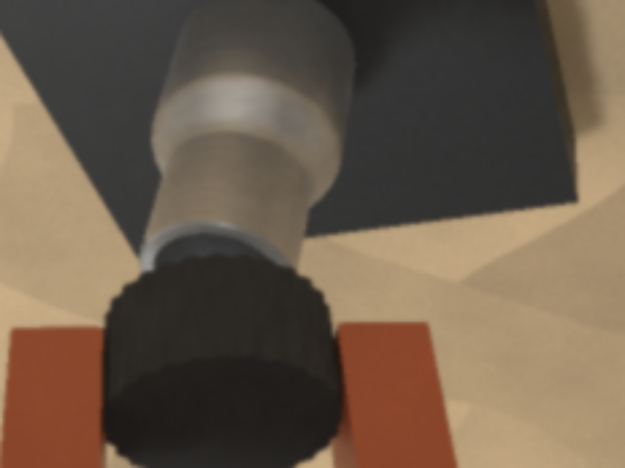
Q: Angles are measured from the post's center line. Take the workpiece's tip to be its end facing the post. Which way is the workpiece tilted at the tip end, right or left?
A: Left
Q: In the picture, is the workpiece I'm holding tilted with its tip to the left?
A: Yes
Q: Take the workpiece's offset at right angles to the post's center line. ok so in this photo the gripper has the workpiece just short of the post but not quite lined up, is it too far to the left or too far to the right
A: too far to the right
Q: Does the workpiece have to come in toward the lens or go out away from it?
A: out
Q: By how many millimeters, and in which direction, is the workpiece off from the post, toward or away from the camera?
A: 6.8 mm toward the camera
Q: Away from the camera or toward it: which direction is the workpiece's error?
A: Toward the camera.
